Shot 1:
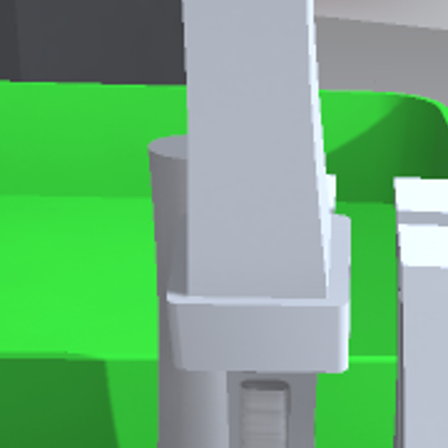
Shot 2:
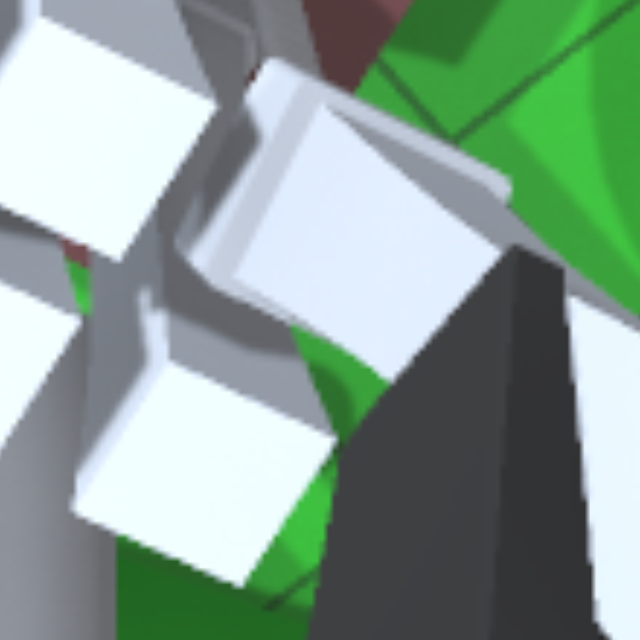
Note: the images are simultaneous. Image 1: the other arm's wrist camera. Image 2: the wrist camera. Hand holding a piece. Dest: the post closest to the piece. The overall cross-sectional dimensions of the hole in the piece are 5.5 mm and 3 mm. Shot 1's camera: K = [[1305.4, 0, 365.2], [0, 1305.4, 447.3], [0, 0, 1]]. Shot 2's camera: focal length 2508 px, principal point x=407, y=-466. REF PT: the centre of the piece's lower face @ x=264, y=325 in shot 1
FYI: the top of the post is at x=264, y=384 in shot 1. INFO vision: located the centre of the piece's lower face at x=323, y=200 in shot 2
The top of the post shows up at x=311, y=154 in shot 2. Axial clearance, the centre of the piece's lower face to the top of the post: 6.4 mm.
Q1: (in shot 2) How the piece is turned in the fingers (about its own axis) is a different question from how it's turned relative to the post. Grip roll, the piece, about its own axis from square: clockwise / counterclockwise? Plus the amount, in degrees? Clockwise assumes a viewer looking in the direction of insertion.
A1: Counterclockwise, 1 deg
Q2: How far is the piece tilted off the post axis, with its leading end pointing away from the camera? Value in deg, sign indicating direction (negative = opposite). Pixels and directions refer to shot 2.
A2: 12
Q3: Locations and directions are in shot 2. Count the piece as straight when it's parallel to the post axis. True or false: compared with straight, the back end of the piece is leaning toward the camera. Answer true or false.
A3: true
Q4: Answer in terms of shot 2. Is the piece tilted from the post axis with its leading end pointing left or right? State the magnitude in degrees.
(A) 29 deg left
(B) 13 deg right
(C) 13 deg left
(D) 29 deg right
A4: C
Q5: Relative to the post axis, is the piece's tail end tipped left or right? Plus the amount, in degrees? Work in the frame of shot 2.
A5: Right, 13 deg
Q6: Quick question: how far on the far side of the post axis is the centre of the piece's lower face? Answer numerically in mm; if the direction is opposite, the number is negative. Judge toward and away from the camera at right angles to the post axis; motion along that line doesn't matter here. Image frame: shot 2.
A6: 0.1
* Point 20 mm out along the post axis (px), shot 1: x=266, y=192
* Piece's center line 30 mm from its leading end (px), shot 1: x=252, y=46
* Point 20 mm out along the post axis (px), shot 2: x=349, y=304
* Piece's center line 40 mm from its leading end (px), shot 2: x=546, y=373
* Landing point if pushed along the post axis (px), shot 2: x=311, y=155
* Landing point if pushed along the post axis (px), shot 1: x=264, y=384
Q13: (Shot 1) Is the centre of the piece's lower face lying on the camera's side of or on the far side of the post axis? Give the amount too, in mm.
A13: Far side, 0.1 mm
